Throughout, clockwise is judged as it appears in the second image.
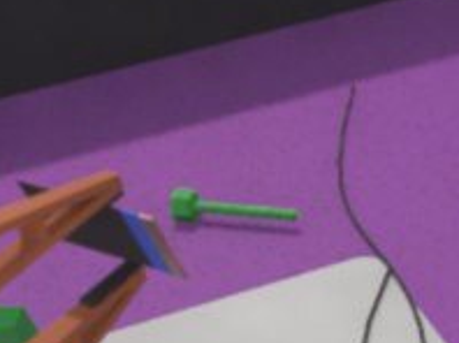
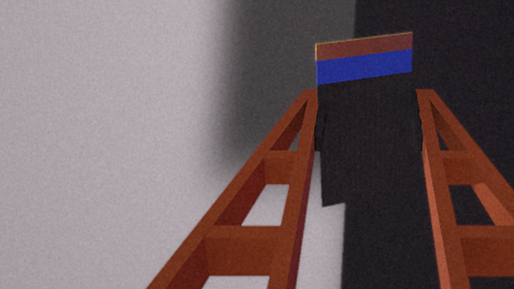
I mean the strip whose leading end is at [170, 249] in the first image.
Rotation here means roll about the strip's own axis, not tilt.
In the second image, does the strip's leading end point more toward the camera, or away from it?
toward
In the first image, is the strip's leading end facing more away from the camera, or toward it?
toward
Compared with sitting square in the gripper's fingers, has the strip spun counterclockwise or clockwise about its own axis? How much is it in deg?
counterclockwise, 17°
